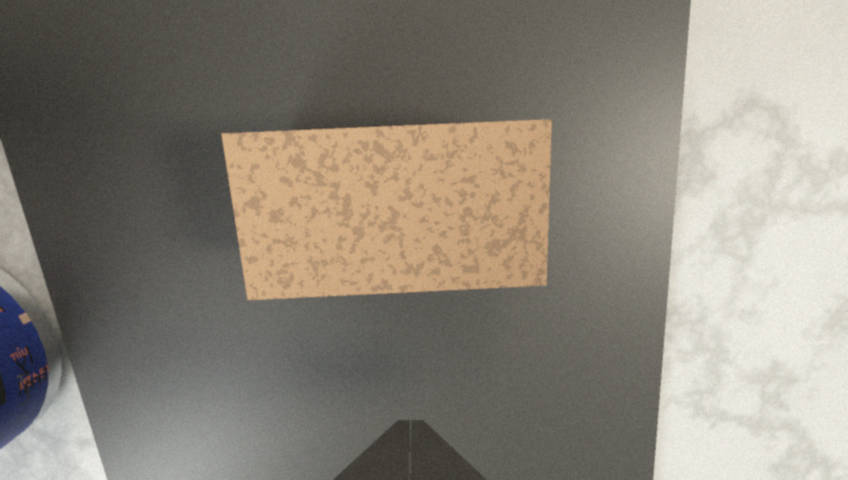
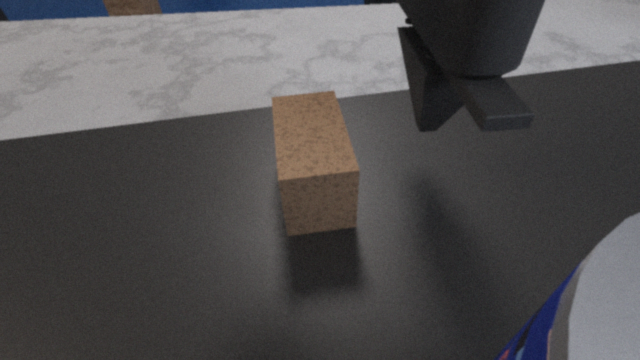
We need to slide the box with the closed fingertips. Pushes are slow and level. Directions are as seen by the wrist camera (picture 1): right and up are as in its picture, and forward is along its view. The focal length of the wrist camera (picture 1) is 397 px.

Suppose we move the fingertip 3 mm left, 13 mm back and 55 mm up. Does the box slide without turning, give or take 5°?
Yes

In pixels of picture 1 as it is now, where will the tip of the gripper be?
(394, 228)

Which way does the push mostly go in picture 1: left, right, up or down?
up

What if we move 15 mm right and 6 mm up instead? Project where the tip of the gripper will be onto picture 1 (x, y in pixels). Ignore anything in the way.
(465, 409)

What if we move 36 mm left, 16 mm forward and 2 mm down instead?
(297, 414)

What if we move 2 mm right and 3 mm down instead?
(418, 445)

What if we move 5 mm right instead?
(428, 432)
